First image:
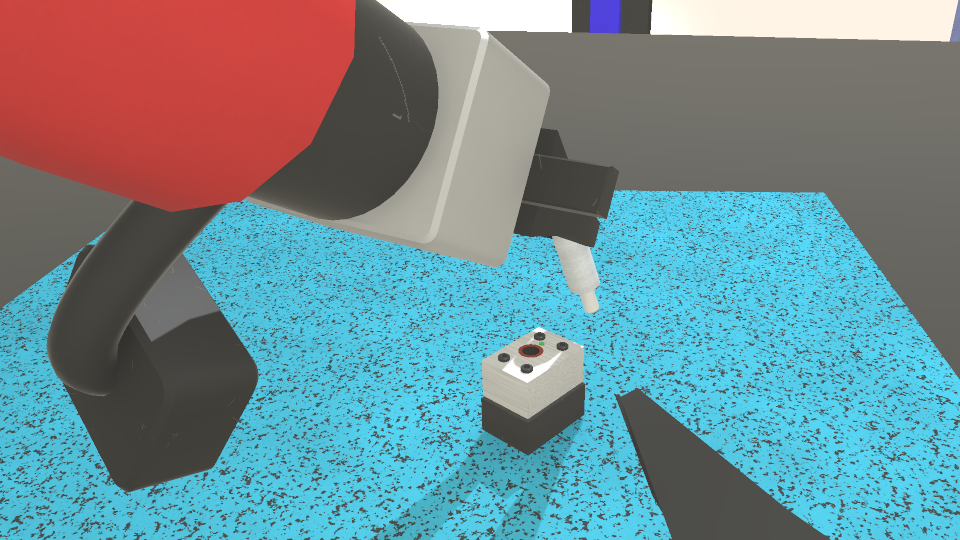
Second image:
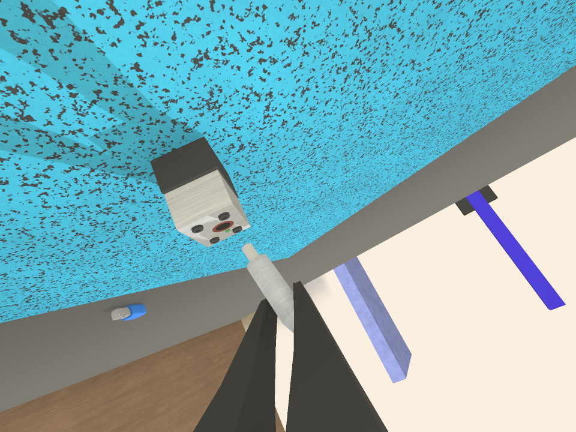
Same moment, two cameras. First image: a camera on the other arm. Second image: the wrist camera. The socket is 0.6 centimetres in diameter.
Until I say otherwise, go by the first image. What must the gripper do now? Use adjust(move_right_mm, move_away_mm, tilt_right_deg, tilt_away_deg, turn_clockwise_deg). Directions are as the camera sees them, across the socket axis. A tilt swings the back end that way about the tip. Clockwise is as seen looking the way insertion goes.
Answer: adjust(-21.5, -28.1, 17, 3, 0)
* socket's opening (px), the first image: [530, 350]
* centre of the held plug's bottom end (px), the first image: [592, 310]
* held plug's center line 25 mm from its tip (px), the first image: [574, 252]
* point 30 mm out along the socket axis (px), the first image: [530, 271]
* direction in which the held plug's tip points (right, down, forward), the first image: [0.32, 0.84, 0.44]
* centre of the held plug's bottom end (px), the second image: [246, 245]
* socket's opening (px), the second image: [223, 226]
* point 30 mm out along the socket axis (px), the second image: [253, 300]
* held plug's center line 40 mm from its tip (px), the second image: [291, 312]
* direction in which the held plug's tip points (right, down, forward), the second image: [-0.56, -0.67, 0.49]
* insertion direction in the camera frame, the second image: [-0.43, -0.85, 0.30]
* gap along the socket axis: 1 mm
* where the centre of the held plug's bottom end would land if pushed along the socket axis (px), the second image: [245, 244]
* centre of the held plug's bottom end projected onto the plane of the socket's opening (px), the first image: [592, 312]
